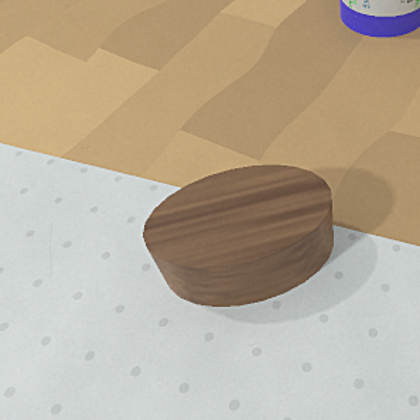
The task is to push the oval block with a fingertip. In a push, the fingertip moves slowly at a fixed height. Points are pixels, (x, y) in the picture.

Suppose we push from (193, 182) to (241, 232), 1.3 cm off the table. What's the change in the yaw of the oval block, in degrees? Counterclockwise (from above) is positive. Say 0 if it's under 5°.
0
